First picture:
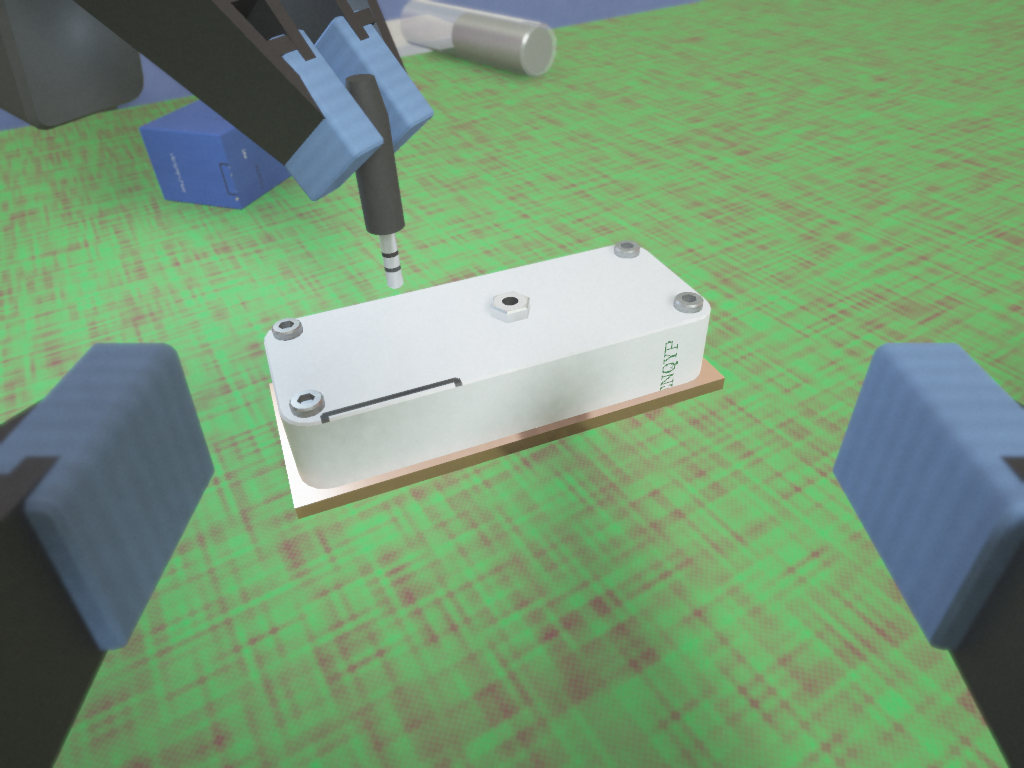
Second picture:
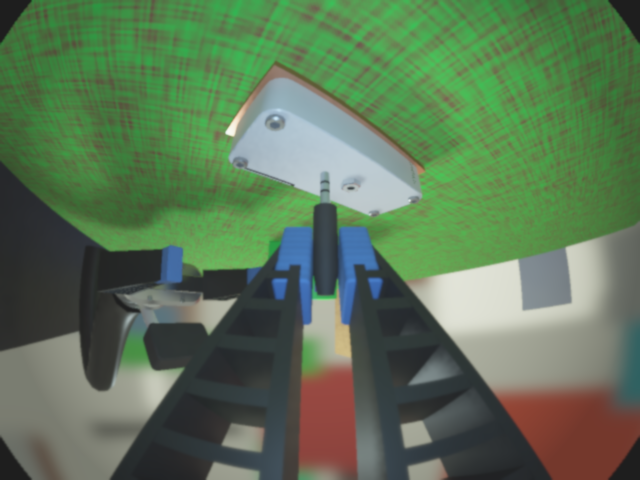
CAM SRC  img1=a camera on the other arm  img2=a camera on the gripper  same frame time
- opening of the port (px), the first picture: [510, 301]
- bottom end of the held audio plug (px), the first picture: [395, 285]
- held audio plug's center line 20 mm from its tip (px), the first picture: [380, 198]
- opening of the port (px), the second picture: [350, 188]
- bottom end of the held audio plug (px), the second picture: [324, 172]
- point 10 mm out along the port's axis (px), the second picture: [352, 208]
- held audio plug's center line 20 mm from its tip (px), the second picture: [325, 224]
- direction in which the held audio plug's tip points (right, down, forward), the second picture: [0.00, -0.96, 0.28]
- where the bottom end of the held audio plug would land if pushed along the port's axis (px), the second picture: [324, 160]
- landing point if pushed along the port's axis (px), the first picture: [399, 306]
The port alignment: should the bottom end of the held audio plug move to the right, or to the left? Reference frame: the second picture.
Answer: right
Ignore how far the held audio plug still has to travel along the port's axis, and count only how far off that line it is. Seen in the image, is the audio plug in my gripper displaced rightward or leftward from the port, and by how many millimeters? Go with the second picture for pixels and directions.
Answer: Leftward, 10.3 mm
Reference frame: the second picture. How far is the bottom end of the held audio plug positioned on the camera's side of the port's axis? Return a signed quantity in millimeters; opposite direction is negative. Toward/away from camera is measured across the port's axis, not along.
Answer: 22.6
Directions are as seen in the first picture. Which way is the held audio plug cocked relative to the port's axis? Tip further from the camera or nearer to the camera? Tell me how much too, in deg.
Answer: 0 degrees
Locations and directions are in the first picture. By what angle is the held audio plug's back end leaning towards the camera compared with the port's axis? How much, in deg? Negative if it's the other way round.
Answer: 0
